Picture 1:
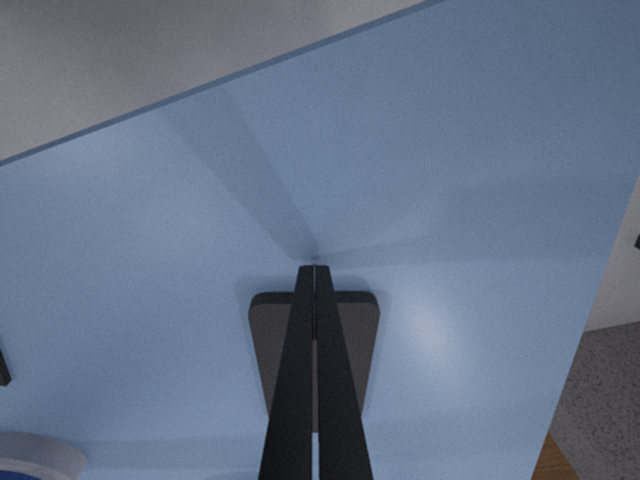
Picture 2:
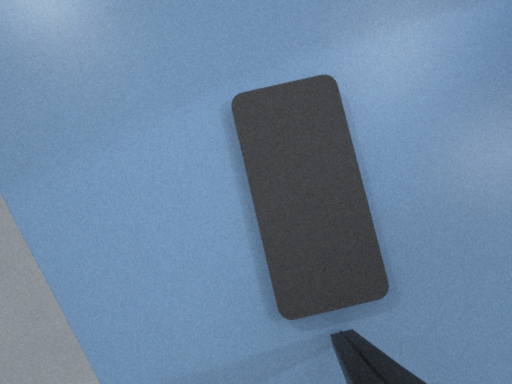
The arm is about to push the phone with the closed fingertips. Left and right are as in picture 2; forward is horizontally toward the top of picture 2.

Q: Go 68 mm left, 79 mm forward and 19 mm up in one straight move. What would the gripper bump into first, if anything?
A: The phone
